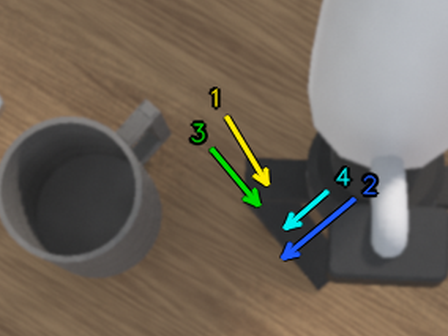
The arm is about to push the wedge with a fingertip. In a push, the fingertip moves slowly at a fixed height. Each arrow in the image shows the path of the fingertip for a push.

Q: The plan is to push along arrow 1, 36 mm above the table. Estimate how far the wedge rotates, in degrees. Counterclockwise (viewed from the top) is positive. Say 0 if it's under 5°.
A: 0
